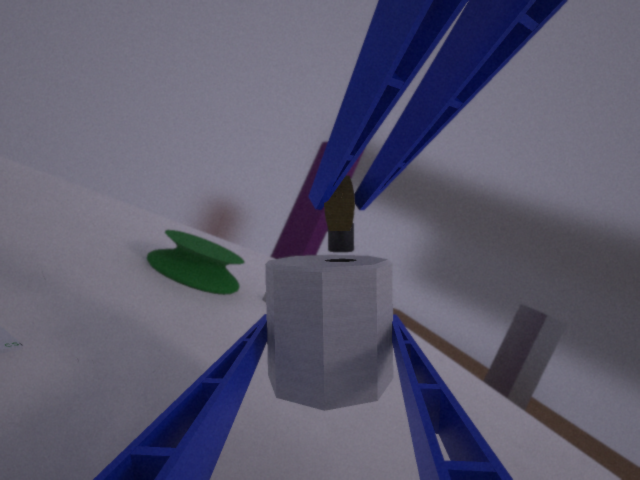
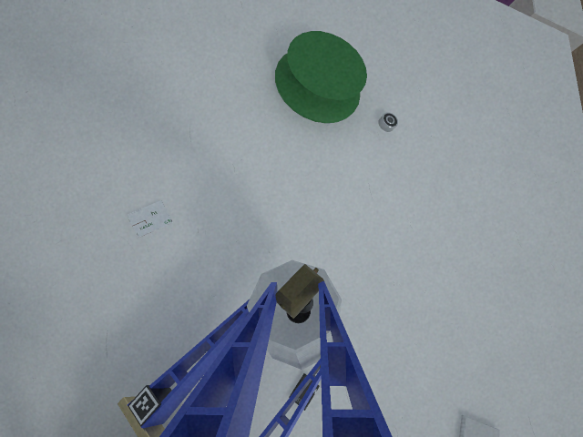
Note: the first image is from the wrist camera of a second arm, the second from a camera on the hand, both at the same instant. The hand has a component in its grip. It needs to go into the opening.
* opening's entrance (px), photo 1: (340, 260)
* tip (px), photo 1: (341, 250)
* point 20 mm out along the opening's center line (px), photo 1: (340, 216)
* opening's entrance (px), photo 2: (298, 311)
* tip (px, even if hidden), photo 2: (303, 303)
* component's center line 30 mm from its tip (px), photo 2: (298, 286)
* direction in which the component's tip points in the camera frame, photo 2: [0.12, 0.53, 0.84]
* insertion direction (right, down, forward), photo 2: [0.09, 0.57, 0.82]
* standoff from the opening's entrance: 4.0 mm
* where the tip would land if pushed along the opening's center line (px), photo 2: (303, 305)
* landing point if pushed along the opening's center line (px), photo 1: (341, 259)
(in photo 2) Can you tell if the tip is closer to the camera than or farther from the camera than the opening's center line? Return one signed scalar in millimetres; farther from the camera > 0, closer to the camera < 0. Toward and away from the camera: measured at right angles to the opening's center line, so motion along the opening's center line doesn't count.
2.8
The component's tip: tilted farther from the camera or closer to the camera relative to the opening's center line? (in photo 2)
farther
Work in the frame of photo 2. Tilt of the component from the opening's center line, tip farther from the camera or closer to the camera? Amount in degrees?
farther, 2.1 degrees
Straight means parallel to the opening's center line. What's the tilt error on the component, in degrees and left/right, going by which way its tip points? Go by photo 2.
2.0° right
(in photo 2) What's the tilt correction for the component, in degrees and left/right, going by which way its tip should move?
2.0° left
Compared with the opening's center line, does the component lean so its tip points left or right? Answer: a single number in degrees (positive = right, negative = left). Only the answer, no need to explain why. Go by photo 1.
-0.4
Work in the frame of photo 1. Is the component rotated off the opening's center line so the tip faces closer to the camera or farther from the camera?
farther
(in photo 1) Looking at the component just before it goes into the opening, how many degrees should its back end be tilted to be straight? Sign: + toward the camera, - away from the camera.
-2.8°
